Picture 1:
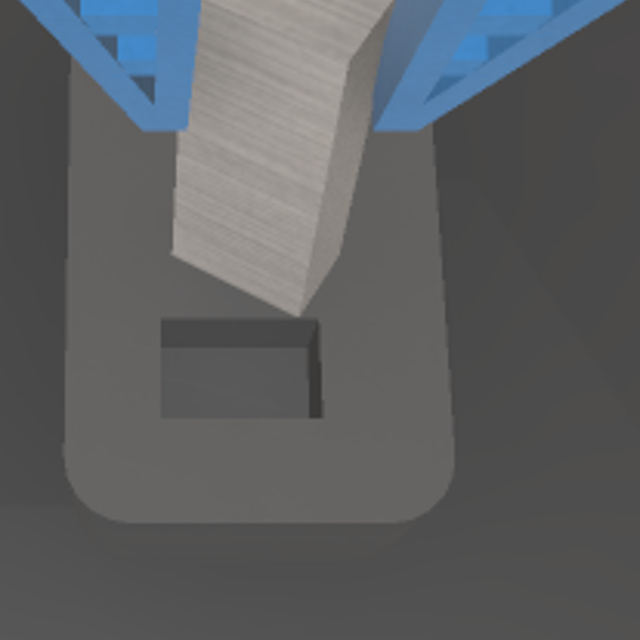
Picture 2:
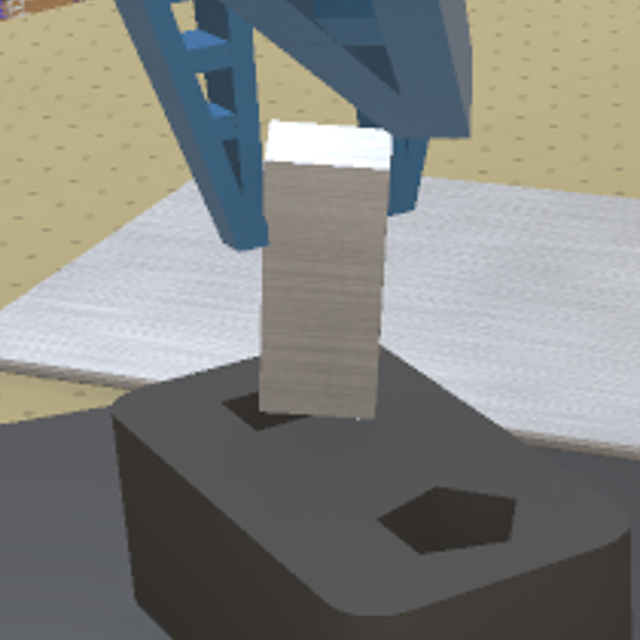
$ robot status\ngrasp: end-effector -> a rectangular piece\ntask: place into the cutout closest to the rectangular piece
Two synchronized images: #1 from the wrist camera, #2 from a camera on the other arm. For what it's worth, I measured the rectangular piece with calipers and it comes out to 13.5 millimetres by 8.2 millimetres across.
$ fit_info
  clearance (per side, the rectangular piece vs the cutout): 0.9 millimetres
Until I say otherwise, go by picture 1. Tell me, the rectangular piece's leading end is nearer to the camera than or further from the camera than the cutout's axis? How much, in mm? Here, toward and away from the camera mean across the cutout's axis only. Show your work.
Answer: Picture 1: bottom at (255, 255), cutout at (240, 367)
Picture 2: bottom at (319, 394), cutout at (295, 400)
Let g be the gap along the axis, d the offset away from picture 1's camera, and s the offset to the right in picture 1
s ≈ -1.0 mm
In picture 1 it looks 10.7 mm out along the axis: 0.28 g + 0.96 d + 0.01 s = 10.7
In picture 2 it looks 0.5 mm out along the axis: 0.91 g - 0.41 d - 0.08 s = 0.5
Solving: g = 4.9 mm, d = 9.7 mm
Answer: 9.7 mm further
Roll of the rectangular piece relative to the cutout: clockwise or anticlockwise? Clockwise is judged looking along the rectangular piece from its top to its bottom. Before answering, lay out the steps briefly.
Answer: Across its bottom, its midline runs from (193, 224) to (319, 286)
Matched to the cutout, that would run from (184, 254) to (327, 255)
So it's rolled about 31° clockwise
Answer: Clockwise
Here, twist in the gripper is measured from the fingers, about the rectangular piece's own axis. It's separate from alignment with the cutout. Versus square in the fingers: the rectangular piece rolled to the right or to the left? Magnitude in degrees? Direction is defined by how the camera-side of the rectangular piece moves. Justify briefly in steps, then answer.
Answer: Across its bottom, its midline runs from (193, 224) to (319, 286)
Square in the fingers, that would run from (184, 254) to (327, 255)
So it's rolled about 31° to the left
Answer: 31° left
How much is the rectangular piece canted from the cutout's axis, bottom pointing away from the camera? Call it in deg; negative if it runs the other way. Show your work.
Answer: Bottom at (255, 255)
30 mm back along its center line: (285, 34)
If it were straight, that would be at (286, 116)
The difference has a component of 85.8 px further from the camera
At about 11.83 px/mm, that's 85.8 / 11.83 = 7.3 mm
Its top leans asin(7.3 / 30) = 14° that way, so its bottom points nearer to the camera
Answer: -14
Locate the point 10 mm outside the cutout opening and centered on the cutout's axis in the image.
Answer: (248, 337)
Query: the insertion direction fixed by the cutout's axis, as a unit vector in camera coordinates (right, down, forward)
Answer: [0.00, 0.30, 0.95]
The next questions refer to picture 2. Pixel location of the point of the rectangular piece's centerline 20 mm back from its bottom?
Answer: (325, 254)
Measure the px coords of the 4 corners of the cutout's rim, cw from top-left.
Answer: (220, 402), (331, 371), (369, 399), (256, 431)
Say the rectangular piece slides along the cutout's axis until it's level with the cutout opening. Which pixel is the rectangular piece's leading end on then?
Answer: (322, 431)
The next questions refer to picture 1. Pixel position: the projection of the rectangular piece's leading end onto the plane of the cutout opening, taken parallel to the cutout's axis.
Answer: (251, 272)
